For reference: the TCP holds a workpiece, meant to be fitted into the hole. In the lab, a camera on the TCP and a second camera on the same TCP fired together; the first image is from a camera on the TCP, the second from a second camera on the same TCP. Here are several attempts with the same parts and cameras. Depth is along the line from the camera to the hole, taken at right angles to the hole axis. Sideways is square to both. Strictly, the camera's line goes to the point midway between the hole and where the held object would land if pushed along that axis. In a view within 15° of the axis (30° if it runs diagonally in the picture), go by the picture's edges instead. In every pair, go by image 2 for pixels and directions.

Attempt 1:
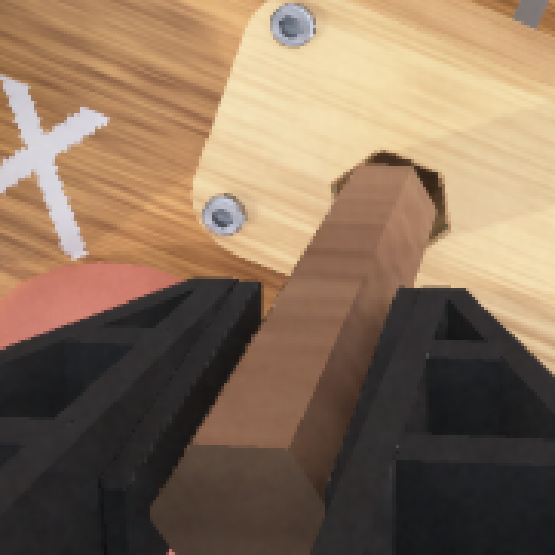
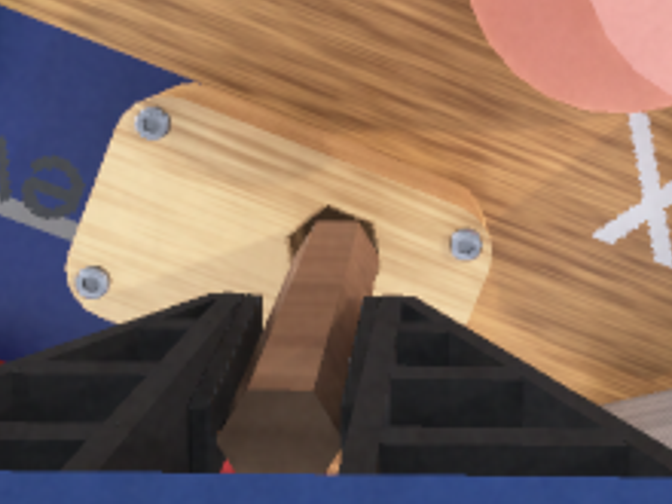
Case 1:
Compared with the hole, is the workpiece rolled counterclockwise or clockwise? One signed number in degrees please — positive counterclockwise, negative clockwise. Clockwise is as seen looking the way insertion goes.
+20
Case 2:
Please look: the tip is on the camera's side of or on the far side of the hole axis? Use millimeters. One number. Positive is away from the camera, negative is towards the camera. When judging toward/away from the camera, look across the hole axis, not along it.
+0.1
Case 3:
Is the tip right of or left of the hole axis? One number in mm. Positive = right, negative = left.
+0.8
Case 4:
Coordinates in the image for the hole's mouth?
(333, 253)
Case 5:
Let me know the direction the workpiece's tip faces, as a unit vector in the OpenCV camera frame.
[-0.03, -0.19, 0.98]
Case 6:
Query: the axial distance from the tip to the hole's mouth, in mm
0.7 mm

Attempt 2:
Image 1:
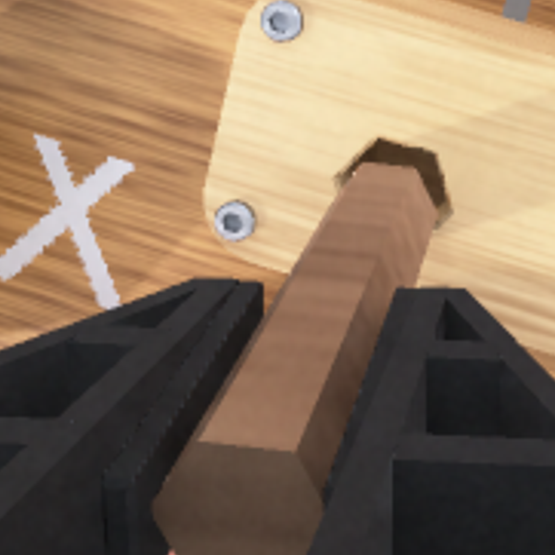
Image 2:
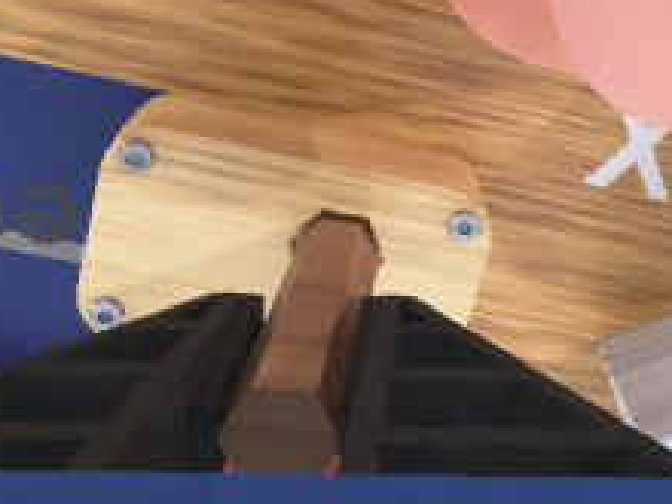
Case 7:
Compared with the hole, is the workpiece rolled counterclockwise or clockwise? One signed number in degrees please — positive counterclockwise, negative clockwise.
+8
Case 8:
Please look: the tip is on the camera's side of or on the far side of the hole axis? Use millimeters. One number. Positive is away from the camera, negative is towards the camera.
-0.8
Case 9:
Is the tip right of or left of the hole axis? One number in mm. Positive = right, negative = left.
+0.1
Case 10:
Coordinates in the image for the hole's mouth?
(336, 252)
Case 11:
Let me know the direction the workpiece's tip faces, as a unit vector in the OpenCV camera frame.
[-0.03, -0.19, 0.98]
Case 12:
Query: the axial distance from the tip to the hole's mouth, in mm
3.4 mm

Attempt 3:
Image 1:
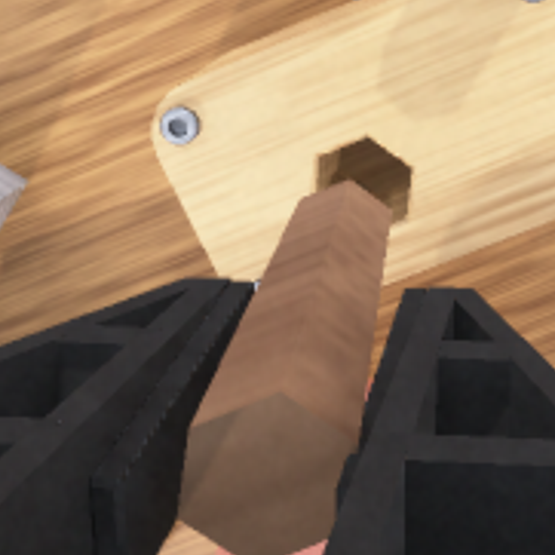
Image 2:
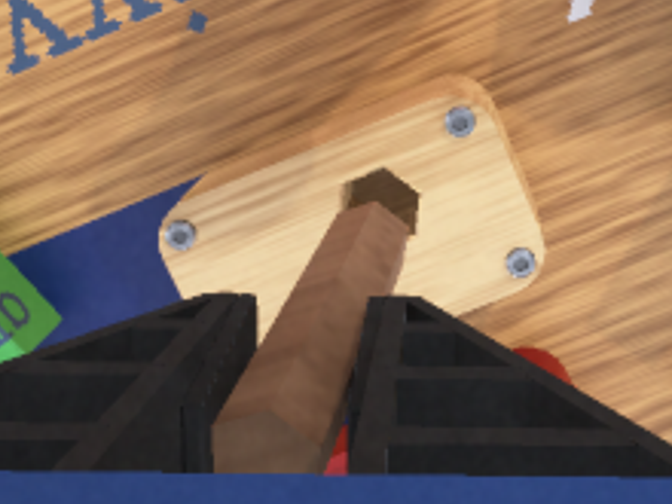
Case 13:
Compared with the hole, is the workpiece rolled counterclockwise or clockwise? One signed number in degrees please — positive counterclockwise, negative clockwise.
-2
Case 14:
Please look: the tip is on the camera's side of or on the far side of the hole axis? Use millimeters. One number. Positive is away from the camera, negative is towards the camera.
-0.1
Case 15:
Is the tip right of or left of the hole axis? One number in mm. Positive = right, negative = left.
-0.1
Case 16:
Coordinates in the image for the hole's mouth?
(379, 210)
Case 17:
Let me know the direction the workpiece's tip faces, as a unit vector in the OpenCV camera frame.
[0.10, -0.29, 0.95]
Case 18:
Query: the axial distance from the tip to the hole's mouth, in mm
15.7 mm

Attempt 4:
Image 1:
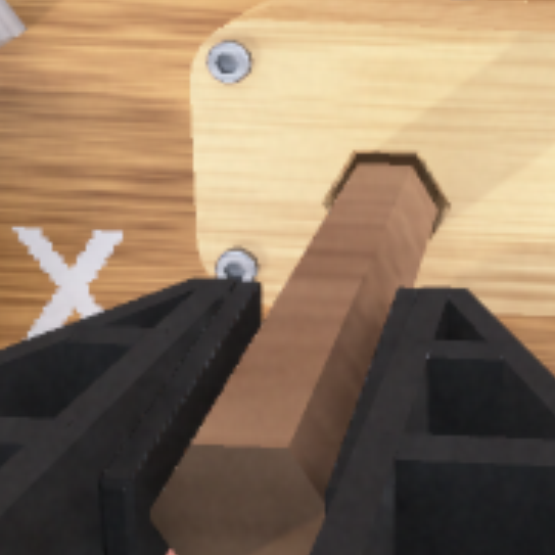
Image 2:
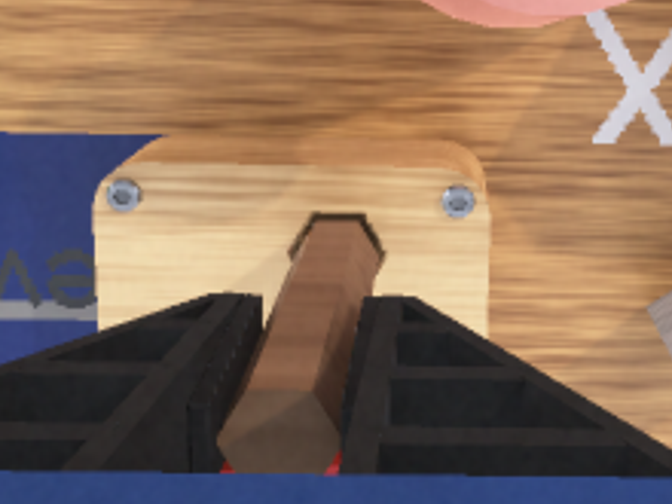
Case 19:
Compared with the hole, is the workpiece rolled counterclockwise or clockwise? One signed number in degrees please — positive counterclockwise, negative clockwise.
0
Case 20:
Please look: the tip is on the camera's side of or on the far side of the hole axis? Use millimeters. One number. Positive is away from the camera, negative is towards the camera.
0.0
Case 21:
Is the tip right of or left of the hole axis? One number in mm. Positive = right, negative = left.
0.0
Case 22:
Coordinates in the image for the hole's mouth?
(337, 253)
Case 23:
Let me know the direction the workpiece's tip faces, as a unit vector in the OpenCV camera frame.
[-0.03, -0.19, 0.98]
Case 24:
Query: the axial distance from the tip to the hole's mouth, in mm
1.2 mm

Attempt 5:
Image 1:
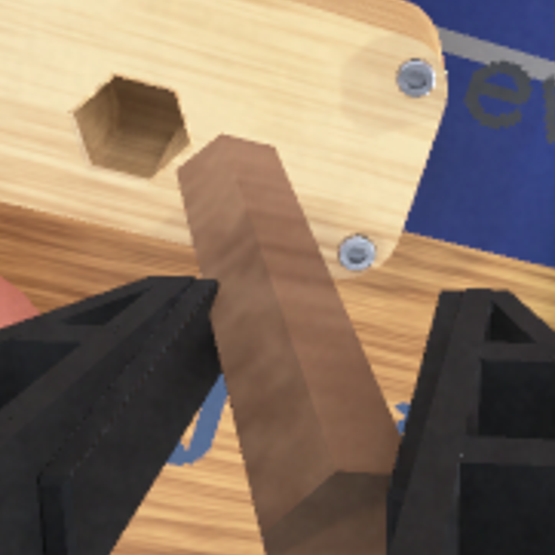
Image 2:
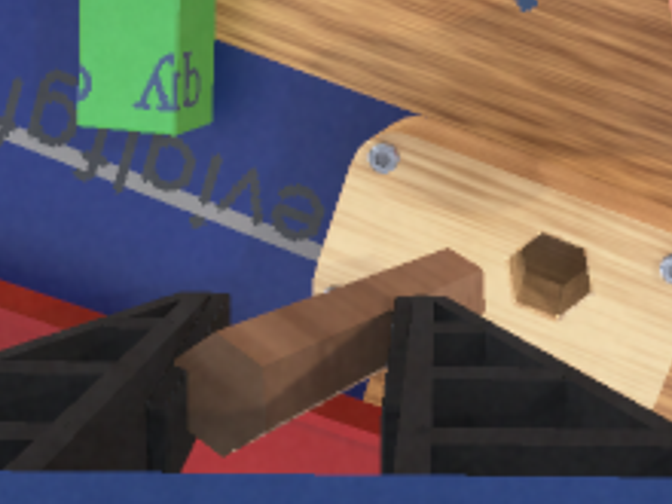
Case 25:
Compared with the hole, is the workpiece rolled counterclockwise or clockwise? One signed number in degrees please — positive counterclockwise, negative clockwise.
-5
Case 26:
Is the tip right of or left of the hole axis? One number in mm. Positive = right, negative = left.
-15.0
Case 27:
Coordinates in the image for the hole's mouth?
(549, 276)
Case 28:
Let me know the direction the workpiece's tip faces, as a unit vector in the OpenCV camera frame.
[0.41, -0.03, 0.91]
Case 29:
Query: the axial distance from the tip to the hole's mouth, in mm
15.6 mm

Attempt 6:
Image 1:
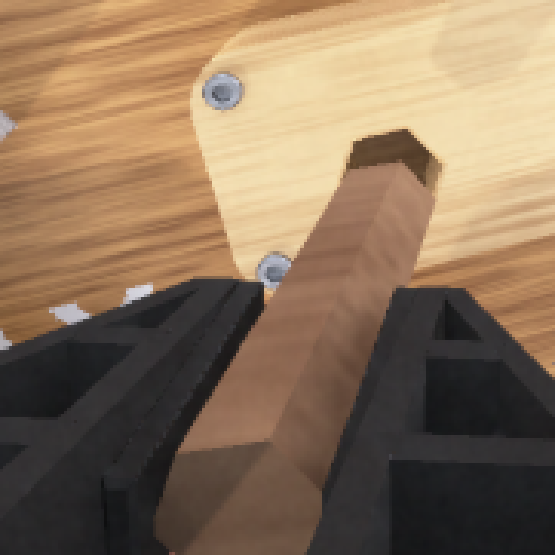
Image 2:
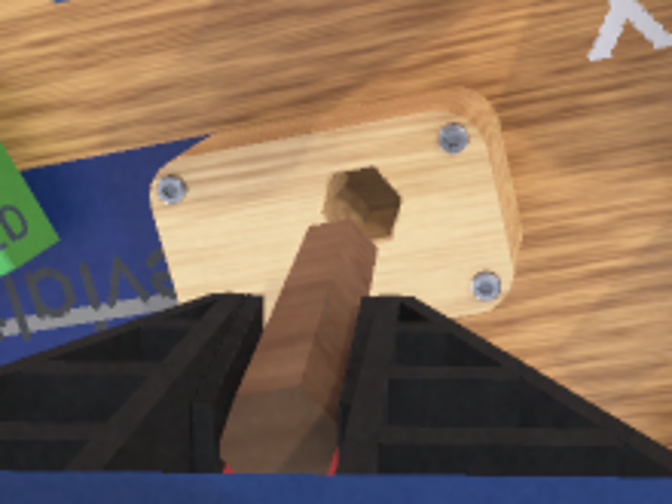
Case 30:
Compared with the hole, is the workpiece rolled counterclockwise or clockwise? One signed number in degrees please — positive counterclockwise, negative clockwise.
-2
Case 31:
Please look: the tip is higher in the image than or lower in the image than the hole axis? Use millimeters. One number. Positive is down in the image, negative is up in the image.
+2.4
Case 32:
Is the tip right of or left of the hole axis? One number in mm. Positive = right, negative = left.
+0.5
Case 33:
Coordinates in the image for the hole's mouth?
(360, 206)
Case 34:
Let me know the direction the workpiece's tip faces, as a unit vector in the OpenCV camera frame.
[-0.03, -0.19, 0.98]
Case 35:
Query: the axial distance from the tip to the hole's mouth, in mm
19.3 mm
